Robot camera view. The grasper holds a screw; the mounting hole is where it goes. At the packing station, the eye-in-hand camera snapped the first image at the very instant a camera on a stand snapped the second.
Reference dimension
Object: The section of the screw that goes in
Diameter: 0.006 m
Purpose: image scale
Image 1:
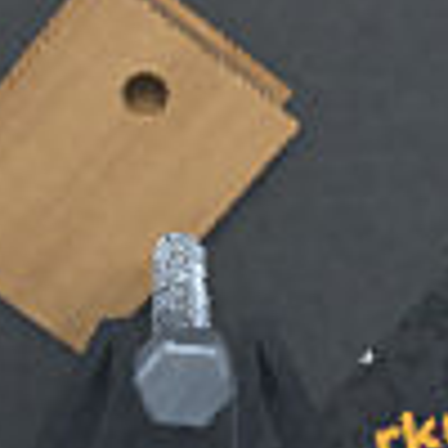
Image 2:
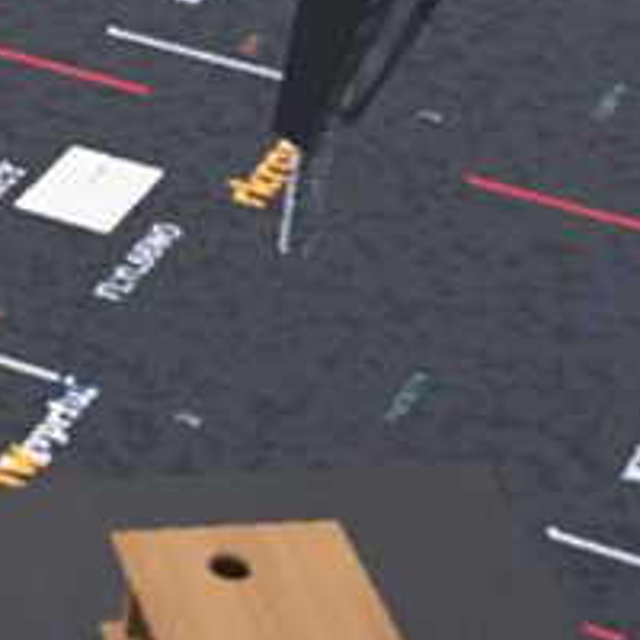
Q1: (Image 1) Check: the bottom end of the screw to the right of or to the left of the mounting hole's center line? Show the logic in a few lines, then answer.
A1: Leading end at [178, 252], mounting hole at [145, 96]
Gap along the axis ≈ 62.1 mm
Pushed straight in, it lands at [182, 102]
Its miss has a component of 37.9 px to the right
Scale that way ≈ 5.96 px/mm
Offset = 37.9 / 5.96 = 6.4 mm
So: right
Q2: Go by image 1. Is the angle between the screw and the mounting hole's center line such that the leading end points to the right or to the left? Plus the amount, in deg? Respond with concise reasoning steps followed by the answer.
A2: Leading end at [178, 252]
30 mm back along its center line: [184, 372]
If it were straight, that would be at [175, 372]
The difference has a component of 8.7 px to the right
At about 10.01 px/mm, that's 8.7 / 10.01 = 0.9 mm
Its tail end leans asin(0.9 / 30) = 2° that way, so its leading end points to the left
So: left, 2°
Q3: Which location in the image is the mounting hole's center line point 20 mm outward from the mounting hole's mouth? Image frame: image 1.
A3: [140, 134]
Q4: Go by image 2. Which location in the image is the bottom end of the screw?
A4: [296, 249]
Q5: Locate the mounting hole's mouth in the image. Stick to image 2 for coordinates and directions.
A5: [231, 566]
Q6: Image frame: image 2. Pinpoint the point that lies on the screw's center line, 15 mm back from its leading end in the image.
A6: [308, 171]
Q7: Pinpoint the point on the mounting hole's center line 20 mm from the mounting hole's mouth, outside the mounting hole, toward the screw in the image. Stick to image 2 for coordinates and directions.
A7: [243, 470]
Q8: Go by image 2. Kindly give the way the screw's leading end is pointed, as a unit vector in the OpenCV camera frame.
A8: [-0.07, 0.91, 0.40]
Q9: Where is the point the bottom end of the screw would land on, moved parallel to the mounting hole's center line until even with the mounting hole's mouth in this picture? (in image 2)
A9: [256, 554]
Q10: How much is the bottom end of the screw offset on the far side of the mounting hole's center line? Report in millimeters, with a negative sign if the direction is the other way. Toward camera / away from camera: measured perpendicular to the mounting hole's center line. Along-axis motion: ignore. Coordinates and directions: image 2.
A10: 4.9
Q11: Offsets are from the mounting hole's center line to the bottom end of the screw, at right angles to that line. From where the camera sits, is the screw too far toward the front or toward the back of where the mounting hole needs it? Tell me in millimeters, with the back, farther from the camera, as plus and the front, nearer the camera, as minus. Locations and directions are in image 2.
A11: +4.9 mm
